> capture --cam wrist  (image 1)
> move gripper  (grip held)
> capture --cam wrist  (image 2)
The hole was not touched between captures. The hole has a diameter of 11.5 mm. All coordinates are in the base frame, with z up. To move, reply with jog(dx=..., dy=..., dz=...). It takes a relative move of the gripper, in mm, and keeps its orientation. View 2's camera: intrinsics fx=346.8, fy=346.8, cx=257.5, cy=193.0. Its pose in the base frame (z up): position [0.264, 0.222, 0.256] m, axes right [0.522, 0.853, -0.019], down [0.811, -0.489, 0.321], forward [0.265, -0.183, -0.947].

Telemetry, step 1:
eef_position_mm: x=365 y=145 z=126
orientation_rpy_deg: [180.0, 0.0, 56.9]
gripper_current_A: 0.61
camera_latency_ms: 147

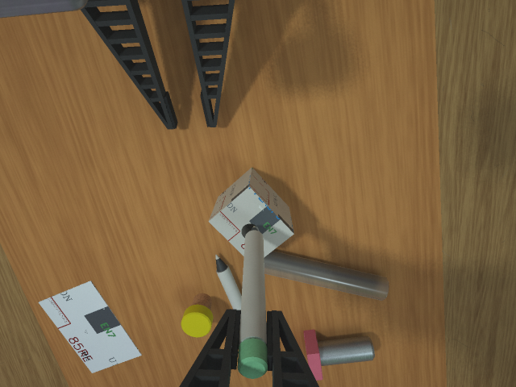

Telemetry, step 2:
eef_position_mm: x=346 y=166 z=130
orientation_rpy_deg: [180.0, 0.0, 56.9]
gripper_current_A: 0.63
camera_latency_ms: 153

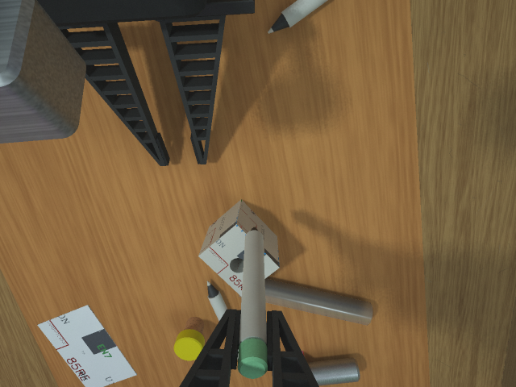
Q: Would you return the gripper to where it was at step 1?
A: jog(dx=19, dy=-21, dz=-4)
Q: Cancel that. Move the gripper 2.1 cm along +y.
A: jog(dx=0, dy=21, dz=0)
